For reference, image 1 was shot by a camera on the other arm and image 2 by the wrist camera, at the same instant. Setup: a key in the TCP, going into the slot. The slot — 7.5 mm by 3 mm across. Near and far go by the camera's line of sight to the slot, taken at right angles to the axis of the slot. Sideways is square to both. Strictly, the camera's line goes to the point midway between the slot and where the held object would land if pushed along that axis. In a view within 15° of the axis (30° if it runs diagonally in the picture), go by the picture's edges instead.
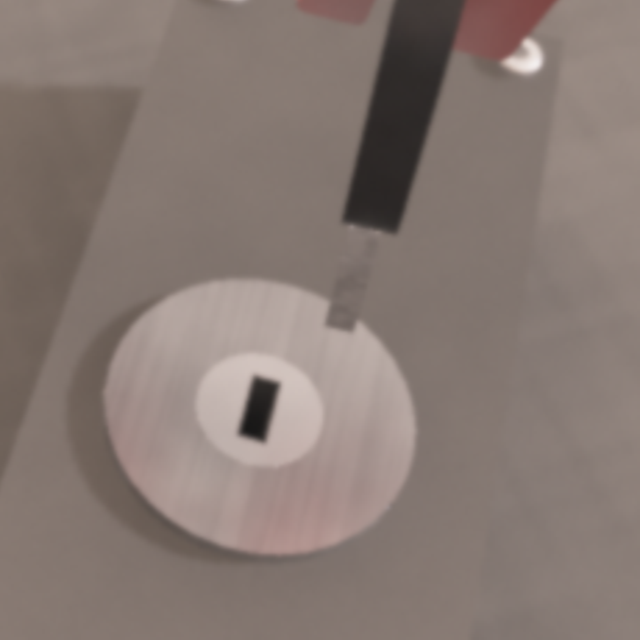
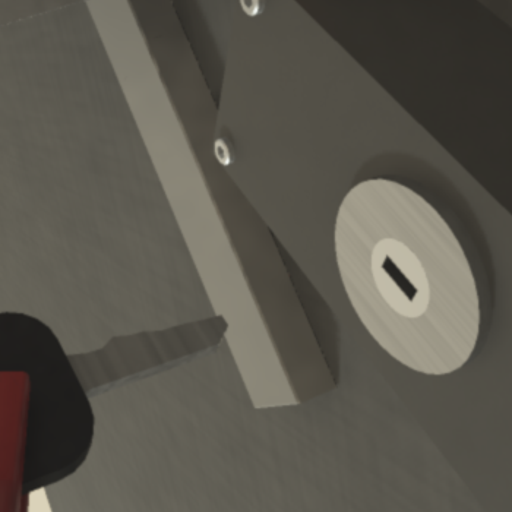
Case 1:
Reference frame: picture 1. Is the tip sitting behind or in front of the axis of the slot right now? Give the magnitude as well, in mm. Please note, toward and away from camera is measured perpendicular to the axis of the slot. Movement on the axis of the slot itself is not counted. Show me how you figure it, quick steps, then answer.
Picture 1: tip at x=341, y=319, slot at x=259, y=408
Picture 2: tip at x=223, y=324, slot at x=399, y=278
Let g be the gap along the axis, d the offset away from picture 1's camera, and s the offset to the right in picture 1
s ≈ 3.6 mm
In picture 1 it looks 9.3 mm out along the axis: 0.5 g + 0.87 d - 0.02 s = 9.3
In picture 2 it looks 25.6 mm out along the axis: 0.83 g - 0.17 d + 0.53 s = 25.6
Solving: g = 27.5 mm, d = -5.0 mm
Answer: 5.0 mm in front
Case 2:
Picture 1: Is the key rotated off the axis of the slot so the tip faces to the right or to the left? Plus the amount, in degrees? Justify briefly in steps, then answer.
Tip at x=341, y=319
30 mm back along its center line: x=406, y=69
If it were straight, that would be at x=451, y=77
The difference has a component of 44.1 px to the left
At about 15.99 px/mm, that's 44.1 / 15.99 = 2.8 mm
Its back end leans asin(2.8 / 30) = 5° that way, so its tip points to the right
Answer: 5° right
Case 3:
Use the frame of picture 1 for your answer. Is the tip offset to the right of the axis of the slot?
yes
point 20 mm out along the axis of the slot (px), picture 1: x=300, y=305
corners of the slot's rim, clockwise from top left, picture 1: x=252, y=374, x=281, y=382, x=265, y=444, x=236, y=435
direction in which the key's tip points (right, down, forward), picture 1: [0.08, 0.55, 0.83]
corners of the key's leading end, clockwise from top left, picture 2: x=221, y=314, x=228, y=325, x=225, y=334, x=218, y=323
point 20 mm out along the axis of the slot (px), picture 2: x=288, y=323
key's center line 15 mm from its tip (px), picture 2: x=134, y=355
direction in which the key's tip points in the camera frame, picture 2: [0.90, -0.27, 0.34]
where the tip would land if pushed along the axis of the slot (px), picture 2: x=372, y=264
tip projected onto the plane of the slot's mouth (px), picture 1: x=276, y=463
